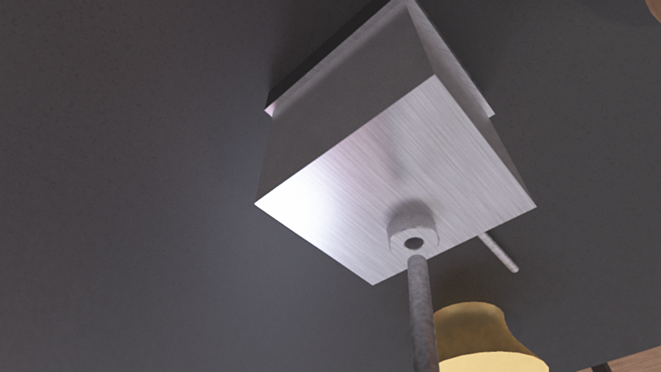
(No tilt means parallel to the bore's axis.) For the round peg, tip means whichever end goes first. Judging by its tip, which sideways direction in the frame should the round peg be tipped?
Left
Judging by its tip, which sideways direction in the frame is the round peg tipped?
Right
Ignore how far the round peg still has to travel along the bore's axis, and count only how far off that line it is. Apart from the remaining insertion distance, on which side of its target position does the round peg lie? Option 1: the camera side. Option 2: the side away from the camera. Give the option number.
1
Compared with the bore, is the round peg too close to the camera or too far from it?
Too close
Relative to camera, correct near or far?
Far
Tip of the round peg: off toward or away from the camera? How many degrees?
Away, 14°
